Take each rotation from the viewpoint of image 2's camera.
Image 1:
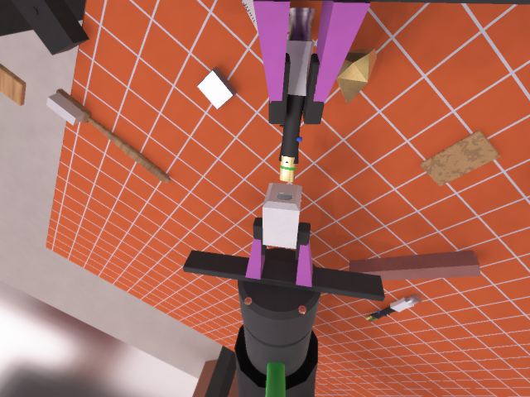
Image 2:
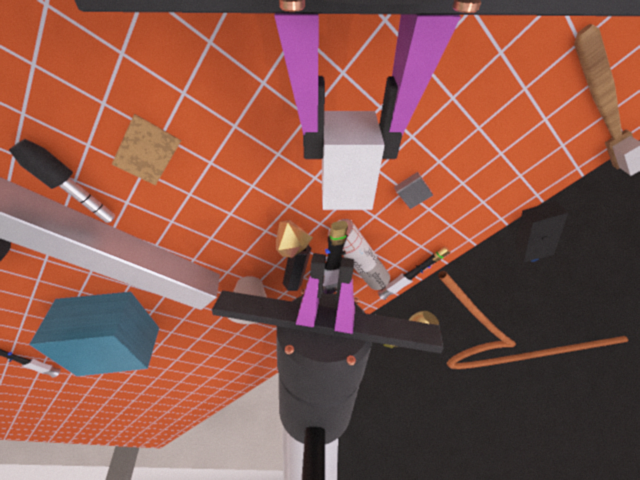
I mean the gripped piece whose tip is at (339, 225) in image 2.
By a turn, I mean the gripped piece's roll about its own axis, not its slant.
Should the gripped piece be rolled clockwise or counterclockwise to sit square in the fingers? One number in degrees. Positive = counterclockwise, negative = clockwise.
-23
